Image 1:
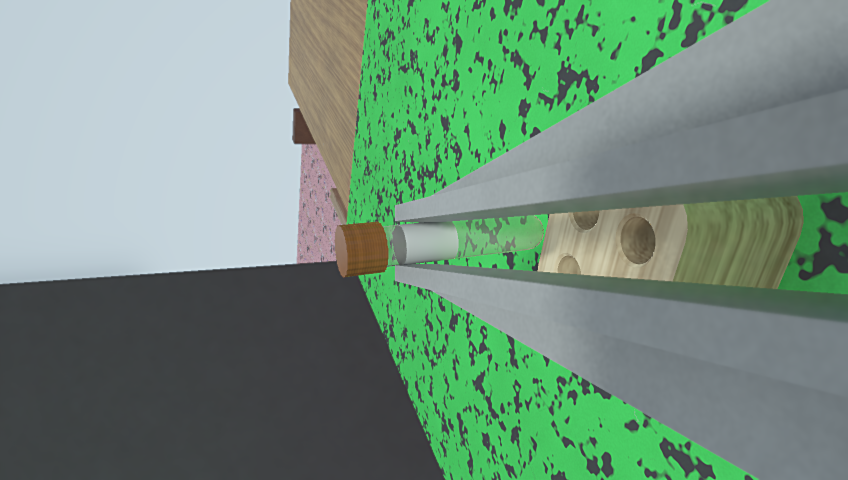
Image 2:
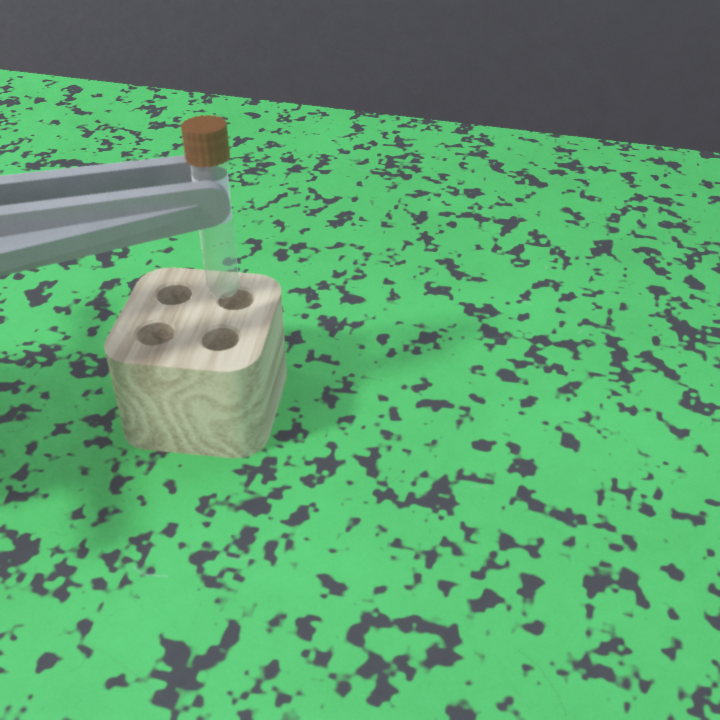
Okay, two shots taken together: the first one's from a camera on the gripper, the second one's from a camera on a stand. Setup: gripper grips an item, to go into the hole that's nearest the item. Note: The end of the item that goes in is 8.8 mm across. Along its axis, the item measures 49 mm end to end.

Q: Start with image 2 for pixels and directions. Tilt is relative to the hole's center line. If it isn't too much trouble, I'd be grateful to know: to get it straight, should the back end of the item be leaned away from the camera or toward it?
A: Toward
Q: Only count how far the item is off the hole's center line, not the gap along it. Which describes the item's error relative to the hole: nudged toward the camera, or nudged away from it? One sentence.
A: It's nudged away from the camera.
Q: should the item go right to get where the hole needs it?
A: no
